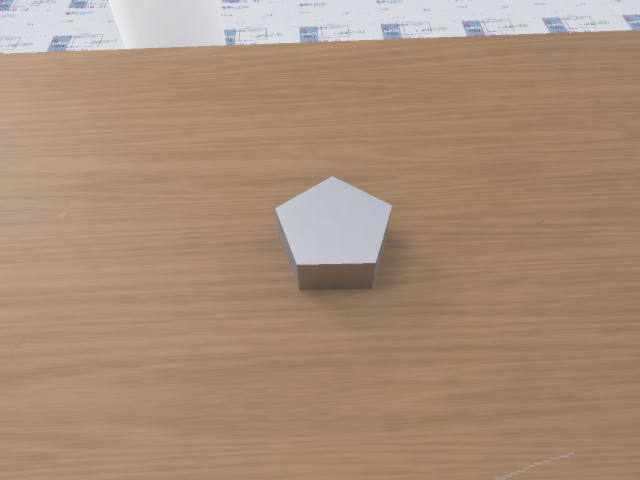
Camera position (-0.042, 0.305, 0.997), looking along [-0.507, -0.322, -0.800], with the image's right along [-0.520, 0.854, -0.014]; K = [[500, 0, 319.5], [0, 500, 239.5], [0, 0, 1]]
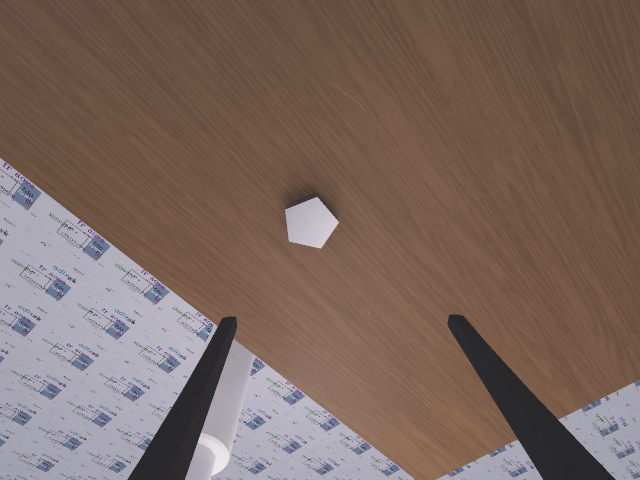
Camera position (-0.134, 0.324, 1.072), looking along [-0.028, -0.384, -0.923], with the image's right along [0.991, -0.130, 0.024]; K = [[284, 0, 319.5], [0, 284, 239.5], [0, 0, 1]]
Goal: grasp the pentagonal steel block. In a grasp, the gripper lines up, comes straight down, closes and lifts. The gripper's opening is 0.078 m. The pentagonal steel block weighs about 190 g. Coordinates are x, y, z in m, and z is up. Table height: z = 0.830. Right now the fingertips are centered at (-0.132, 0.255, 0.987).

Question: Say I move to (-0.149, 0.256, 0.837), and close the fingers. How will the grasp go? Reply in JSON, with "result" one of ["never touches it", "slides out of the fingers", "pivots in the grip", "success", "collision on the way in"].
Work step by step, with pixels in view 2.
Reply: Open fingertips: (260, 209) and (352, 209)
Their height above the table: 0.007 m
Way in: clear.
The fingers overlap it by 0.010 m from their tips.
Width at the pads: 0.036 m
Once gripped, the pads press on it about 20° from head-on.
Weight: about 190 g
Center of mass: (310, 220), 0.010 m horizontally from the middle of where it's gripped
The pads can hold that.
Answer: {"result": "success"}

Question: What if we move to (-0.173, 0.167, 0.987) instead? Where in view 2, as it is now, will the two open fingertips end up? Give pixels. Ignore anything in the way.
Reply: (197, 477) and (356, 473)

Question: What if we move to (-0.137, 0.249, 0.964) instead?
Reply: (242, 301) and (414, 300)

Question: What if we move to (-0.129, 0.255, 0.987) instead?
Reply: (245, 320) and (456, 318)

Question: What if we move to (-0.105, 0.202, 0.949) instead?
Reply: (324, 348) and (462, 346)
